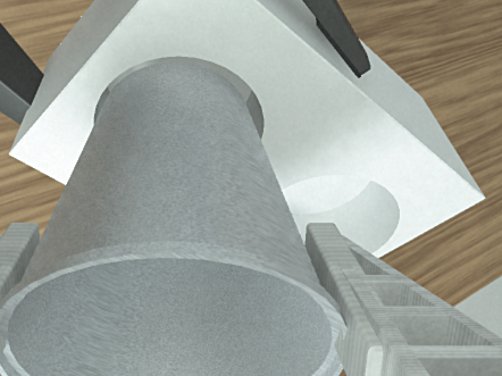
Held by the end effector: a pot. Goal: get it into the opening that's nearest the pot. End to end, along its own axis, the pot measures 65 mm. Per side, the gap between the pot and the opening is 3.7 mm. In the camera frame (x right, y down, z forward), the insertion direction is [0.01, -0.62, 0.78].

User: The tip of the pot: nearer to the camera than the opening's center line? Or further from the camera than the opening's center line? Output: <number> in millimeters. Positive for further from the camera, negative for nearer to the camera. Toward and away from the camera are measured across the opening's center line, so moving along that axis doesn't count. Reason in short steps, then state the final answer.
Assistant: Tip at (175, 125), opening at (178, 129)
Gap along the axis ≈ 2.1 mm
Pushed straight in, it lands at (175, 120)
Its miss has a component of 9.1 px nearer to the camera
Scale that way ≈ 2.78 px/mm
Offset = 9.1 / 2.78 = 3.3 mm
=> -3.3

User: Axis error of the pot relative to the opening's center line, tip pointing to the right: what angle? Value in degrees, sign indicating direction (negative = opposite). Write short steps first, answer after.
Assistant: Tip at (175, 125)
50 mm back along its center line: (171, 284)
If it were straight, that would be at (169, 284)
The difference has a component of 1.7 px to the right
At about 5.1 px/mm, that's 1.7 / 5.1 = 0.3 mm
Its rear end leans asin(0.3 / 50) = 0° that way
=> 0

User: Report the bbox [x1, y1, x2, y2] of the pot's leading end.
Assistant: [101, 62, 248, 177]

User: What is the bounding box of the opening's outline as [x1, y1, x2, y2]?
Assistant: [94, 56, 263, 188]

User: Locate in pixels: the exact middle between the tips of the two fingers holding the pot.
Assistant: (172, 246)

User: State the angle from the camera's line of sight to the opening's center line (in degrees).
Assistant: 39°

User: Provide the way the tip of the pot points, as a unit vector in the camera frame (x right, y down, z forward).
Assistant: [0.00, -0.62, 0.78]
